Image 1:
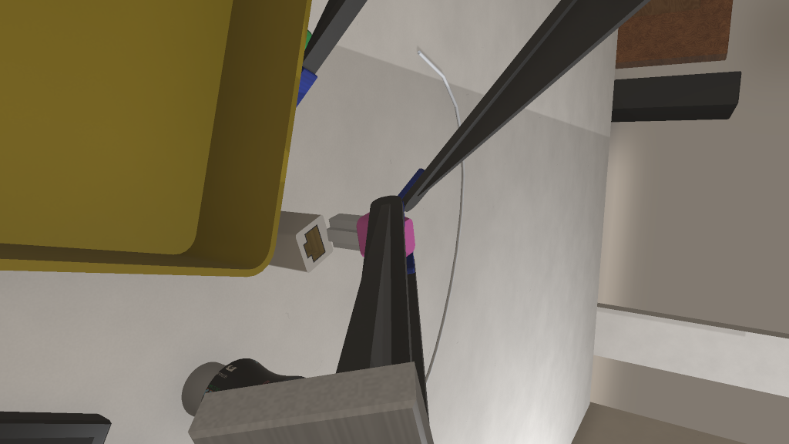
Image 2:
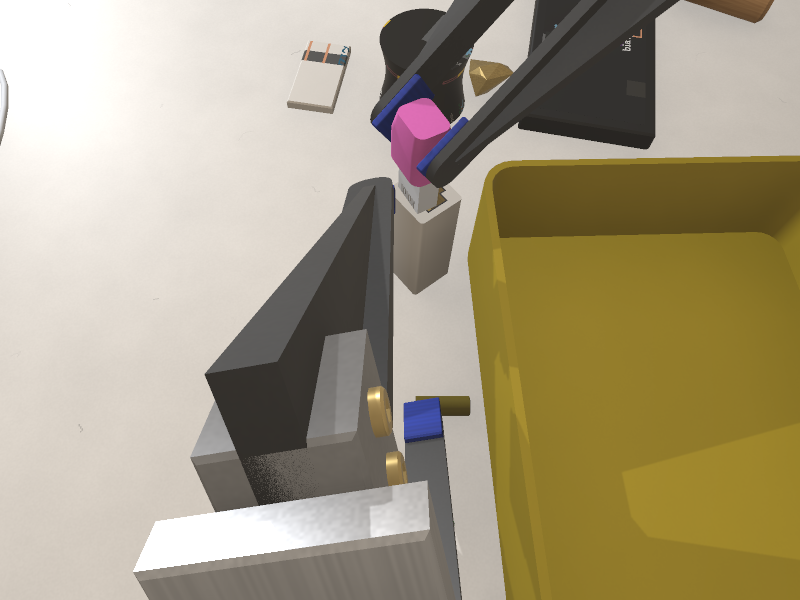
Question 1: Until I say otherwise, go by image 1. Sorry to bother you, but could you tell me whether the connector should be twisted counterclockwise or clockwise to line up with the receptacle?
Counterclockwise
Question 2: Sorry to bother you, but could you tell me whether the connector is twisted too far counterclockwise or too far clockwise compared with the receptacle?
Clockwise
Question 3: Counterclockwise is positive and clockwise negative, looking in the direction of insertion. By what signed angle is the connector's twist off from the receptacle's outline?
-9°
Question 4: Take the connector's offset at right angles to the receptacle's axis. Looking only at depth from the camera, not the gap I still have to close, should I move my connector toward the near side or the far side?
Toward the near side.
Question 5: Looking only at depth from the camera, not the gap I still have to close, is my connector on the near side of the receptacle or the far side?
It's on the far side.
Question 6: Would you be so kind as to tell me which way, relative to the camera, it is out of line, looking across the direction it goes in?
Away from the camera
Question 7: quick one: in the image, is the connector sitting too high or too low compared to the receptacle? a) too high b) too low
a
